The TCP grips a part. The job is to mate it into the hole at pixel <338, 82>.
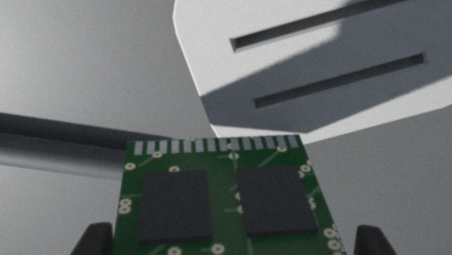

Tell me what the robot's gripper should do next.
Tilt the part's rear end 5.7 degrees left and 2.0 degrees toward the camera, pivoting on its leading end. Roll it 18.6 degrees counterclockwise, as seen from its rear end. Move the part 23 mm right and 6 mm toward the camera. Then push it straight in.

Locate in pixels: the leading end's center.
(214, 141)

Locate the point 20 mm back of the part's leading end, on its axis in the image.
(225, 225)

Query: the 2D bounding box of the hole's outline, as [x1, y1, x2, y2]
[252, 54, 425, 110]

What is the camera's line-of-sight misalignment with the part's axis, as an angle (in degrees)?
34.8 degrees

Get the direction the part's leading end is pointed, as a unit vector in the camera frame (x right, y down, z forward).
[-0.12, -0.38, 0.92]

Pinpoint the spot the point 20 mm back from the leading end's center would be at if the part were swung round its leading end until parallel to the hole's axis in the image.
(210, 224)
